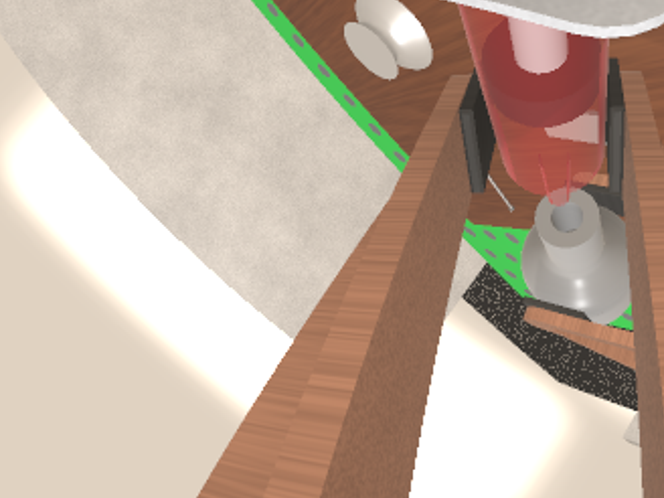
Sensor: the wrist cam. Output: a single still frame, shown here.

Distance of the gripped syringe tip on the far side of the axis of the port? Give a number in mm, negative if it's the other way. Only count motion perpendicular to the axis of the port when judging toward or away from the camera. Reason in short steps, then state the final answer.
Tip at (558, 196), port at (567, 217)
Gap along the axis ≈ 5.8 mm
Pushed straight in, it lands at (562, 207)
Its miss has a component of 10.8 px away from the camera
Scale that way ≈ 4.46 px/mm
Offset = 10.8 / 4.46 = 2.4 mm
Answer: 2.4

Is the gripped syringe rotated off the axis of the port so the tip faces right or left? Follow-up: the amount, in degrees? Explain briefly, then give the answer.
Tip at (558, 196)
50 mm back along its center line: (538, 30)
If it were straight, that would be at (509, 33)
The difference has a component of 28.7 px right
At about 8.2 px/mm, that's 28.7 / 8.2 = 3.5 mm
Its rear end leans asin(3.5 / 50) = 4° that way, so its tip points left
Answer: 4° left

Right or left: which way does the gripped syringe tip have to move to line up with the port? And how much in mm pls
0.4 mm right
